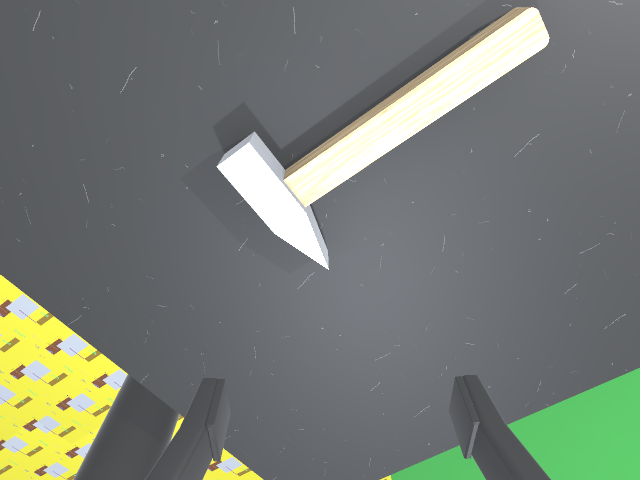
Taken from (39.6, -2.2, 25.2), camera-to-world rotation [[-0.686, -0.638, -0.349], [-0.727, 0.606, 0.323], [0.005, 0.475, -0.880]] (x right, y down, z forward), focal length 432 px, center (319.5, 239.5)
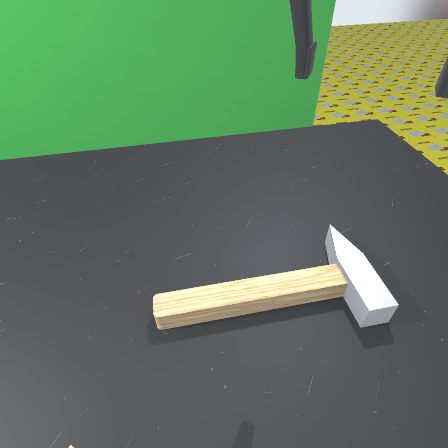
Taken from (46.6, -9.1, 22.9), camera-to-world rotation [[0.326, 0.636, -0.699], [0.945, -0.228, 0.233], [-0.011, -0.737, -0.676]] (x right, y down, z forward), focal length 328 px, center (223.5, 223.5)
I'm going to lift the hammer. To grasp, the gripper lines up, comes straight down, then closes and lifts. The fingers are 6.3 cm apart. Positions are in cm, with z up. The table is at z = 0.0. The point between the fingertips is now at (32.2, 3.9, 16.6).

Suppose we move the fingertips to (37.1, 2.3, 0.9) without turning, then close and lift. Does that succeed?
No.

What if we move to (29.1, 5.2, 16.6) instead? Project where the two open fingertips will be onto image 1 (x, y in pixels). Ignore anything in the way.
(275, 465) and (474, 463)

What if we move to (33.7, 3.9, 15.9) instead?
(192, 350) and (414, 348)
